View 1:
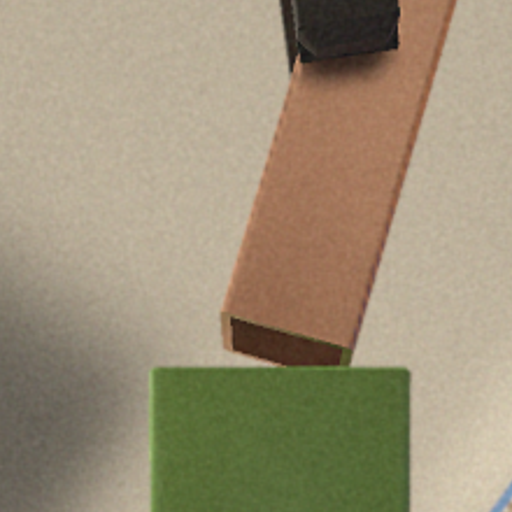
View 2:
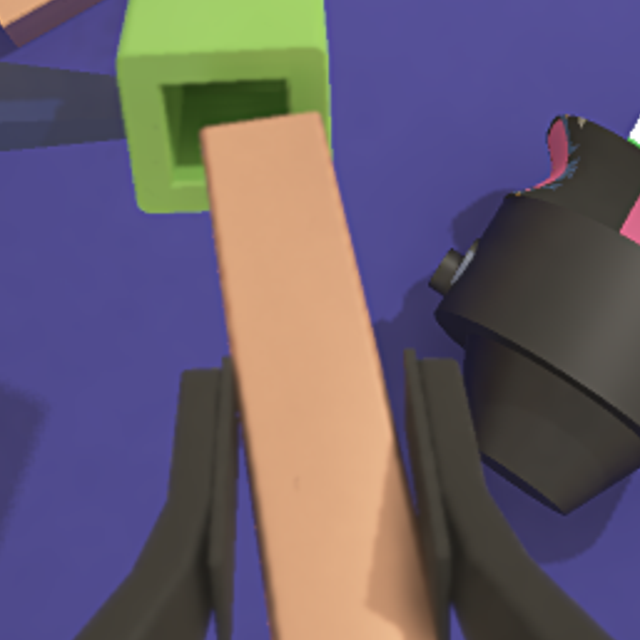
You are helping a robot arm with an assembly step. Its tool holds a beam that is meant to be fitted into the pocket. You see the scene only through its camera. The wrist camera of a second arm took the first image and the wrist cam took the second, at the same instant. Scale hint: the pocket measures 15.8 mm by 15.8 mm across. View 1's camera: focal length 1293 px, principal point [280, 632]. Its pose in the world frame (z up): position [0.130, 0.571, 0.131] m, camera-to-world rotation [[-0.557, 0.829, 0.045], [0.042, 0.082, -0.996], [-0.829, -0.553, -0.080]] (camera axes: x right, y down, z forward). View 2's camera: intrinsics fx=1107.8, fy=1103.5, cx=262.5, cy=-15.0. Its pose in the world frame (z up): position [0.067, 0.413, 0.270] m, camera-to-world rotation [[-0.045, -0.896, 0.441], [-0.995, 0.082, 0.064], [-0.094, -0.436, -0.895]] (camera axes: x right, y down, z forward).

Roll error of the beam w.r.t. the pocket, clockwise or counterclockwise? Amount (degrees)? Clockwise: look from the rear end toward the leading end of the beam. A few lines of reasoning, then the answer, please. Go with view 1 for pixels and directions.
Across its leading end, its midline runs from [221, 331] to [349, 368]
Matched to the pocket, that would run from [221, 331] to [349, 368]
So it's rolled about 0°
Answer: 0 deg
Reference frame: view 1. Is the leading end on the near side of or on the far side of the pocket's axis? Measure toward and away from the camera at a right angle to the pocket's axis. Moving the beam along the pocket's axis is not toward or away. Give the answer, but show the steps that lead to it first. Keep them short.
View 1: leading end at [285, 350], pocket at [280, 382]
View 2: leading end at [262, 155], pocket at [228, 133]
Let g be the gap along the axis, d the offset away from view 1's camera, and s the offset to the right in view 1
s ≈ 0.6 mm
In view 1 it looks 3.5 mm out along the axis: 0.99 g - 0.12 d = 3.5
In view 2 it looks 4.4 mm across the axis (right is positive): 0.99 d + 0.11 s = 4.4
Solving: g = 4.1 mm, d = 4.4 mm
Answer: far side
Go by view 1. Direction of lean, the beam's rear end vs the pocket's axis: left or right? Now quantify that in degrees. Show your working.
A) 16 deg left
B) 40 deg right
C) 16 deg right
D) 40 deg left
Leading end at [285, 350]
30 mm back along its center line: [358, 102]
If it were straight, that would be at [285, 75]
The difference has a component of 74.8 px right
At about 8.89 px/mm, that's 74.8 / 8.89 = 8.4 mm
Its rear end leans asin(8.4 / 30) = 16° that way, so its leading end points left
Answer: C
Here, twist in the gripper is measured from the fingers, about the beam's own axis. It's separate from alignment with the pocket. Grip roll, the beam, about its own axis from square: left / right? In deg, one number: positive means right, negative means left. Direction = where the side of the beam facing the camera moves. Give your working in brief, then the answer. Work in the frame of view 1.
Across its leading end, its midline runs from [221, 331] to [349, 368]
Square in the fingers, that would run from [221, 330] to [349, 369]
So it's rolled about 1° left
Answer: -1
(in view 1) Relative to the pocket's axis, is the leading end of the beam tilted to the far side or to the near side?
near side
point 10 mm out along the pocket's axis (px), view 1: [280, 289]
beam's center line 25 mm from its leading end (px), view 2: [297, 340]
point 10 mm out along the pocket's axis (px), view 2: [226, 184]
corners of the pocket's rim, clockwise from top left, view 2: [160, 87], [286, 80], [292, 178], [173, 184]
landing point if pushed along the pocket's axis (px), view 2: [262, 135]
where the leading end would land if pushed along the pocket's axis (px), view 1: [285, 386]
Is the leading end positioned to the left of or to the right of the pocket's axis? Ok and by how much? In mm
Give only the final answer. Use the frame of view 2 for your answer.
4.4 mm right
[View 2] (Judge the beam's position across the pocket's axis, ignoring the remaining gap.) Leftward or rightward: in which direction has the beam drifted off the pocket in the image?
Rightward
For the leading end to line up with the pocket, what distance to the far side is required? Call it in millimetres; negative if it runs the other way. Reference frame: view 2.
-0.2
